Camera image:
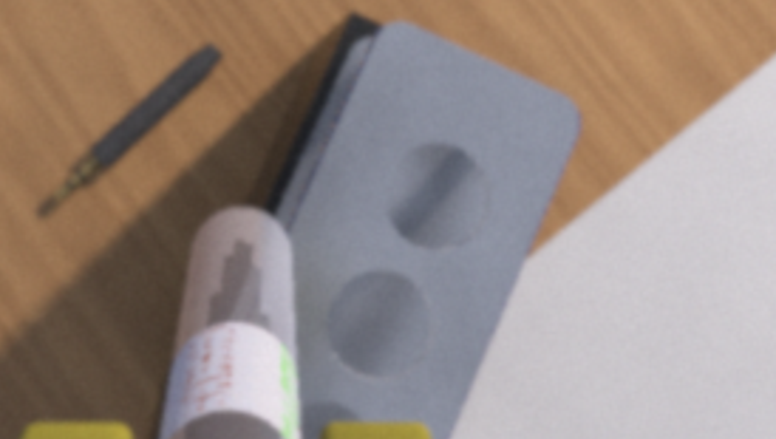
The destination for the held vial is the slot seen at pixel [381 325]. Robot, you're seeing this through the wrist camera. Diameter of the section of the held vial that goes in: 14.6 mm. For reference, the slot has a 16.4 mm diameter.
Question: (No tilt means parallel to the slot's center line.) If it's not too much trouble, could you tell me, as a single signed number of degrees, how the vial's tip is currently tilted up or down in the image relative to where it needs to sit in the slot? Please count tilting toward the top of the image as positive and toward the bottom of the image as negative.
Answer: +11°
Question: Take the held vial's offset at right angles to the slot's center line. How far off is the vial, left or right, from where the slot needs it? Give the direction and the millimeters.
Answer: 21.5 mm left
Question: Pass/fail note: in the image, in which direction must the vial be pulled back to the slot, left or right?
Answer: Right
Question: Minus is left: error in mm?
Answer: -21.5 mm
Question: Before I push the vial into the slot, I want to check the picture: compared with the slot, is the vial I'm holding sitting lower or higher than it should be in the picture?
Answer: higher
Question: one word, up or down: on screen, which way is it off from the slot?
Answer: up
